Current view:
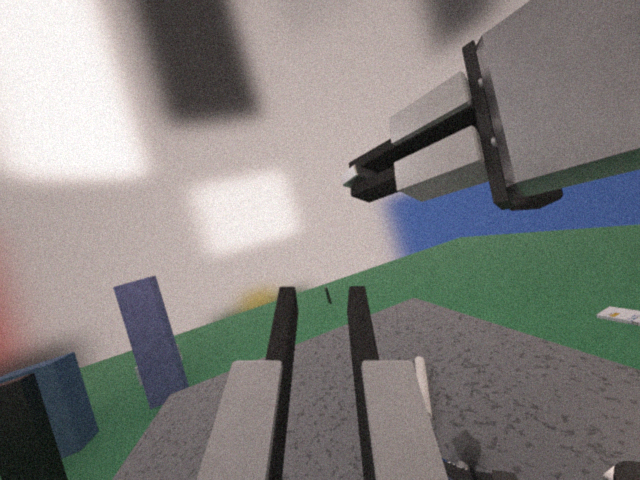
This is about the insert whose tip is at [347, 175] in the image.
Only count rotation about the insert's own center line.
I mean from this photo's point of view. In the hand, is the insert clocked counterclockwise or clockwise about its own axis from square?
Counterclockwise
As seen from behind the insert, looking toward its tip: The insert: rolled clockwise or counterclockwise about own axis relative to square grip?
Clockwise
